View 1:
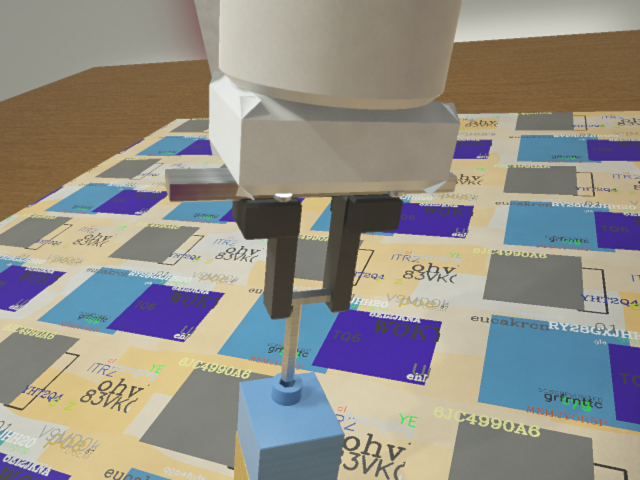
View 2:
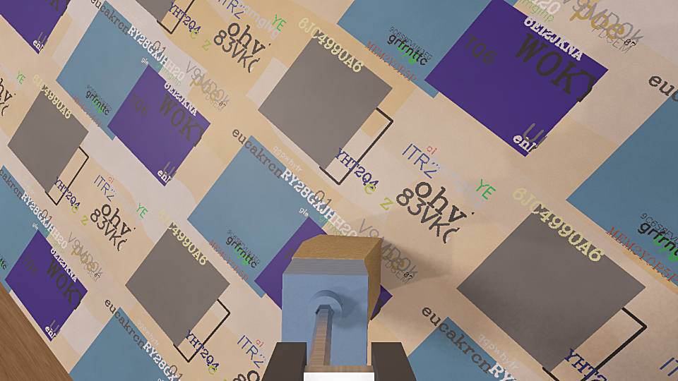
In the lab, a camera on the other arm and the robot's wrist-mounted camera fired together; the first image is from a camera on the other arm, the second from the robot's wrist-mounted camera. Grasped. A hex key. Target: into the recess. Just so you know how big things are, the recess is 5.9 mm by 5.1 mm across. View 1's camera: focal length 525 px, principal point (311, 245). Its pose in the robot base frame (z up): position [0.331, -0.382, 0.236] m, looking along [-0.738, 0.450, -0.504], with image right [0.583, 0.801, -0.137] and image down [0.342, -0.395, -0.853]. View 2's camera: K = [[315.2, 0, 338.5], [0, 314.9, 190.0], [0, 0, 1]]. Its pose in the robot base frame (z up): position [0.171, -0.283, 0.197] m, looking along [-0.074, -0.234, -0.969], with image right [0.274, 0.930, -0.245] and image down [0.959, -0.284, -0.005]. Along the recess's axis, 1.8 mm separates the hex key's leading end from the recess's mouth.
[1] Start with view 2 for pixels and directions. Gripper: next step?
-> It's lined up and straight, so guide it straight in.
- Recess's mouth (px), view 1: (287, 381)
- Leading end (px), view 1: (287, 378)
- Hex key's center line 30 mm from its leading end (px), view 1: (294, 308)
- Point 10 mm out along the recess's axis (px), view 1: (289, 360)
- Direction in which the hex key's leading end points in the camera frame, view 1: [-0.10, 0.89, 0.44]
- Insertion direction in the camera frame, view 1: [-0.10, 0.89, 0.44]
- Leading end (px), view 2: (324, 315)
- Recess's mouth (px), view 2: (324, 313)
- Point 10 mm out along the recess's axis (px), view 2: (323, 326)
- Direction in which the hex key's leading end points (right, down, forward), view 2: [0.00, 0.00, 1.00]
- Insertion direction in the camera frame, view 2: [0.00, 0.00, 1.00]
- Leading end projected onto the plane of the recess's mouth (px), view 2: (324, 313)
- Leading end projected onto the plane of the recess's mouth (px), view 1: (287, 382)

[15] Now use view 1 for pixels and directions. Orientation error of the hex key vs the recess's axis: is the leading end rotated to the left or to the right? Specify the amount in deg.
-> 0.0°
